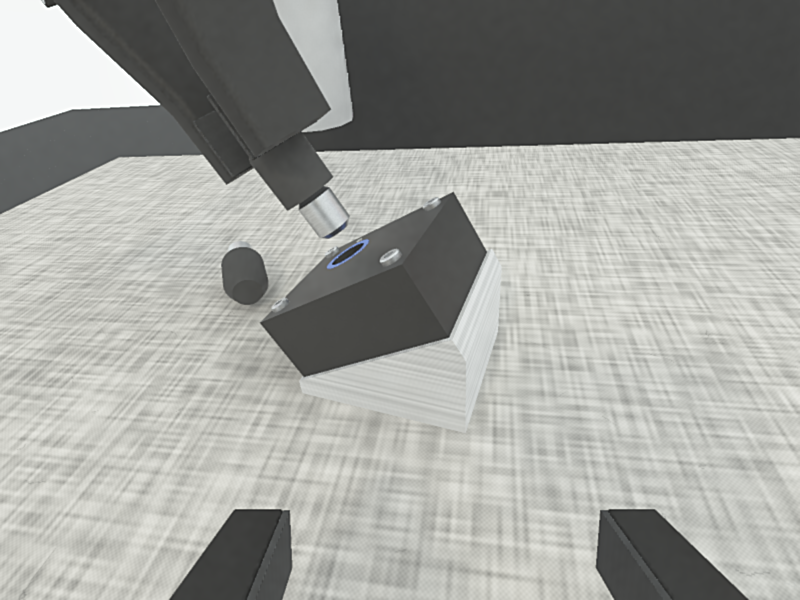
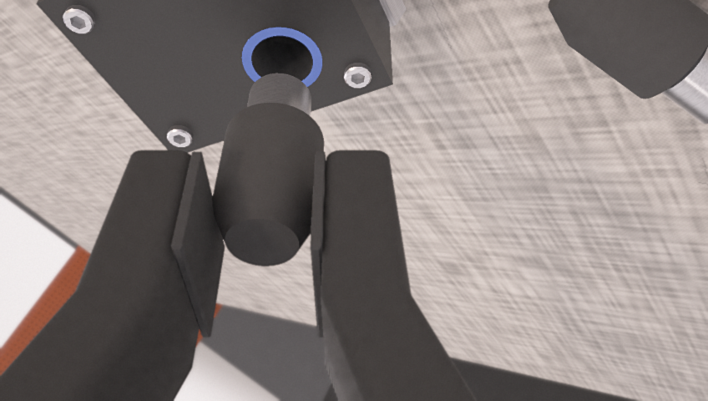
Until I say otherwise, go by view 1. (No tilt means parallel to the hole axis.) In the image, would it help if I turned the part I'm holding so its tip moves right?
No

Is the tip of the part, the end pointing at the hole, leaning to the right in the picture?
Yes

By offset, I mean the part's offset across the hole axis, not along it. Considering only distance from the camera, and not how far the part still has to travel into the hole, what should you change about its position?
Move it closer to the camera

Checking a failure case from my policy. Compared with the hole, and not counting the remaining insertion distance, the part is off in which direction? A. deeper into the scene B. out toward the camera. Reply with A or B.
A

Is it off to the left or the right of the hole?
right
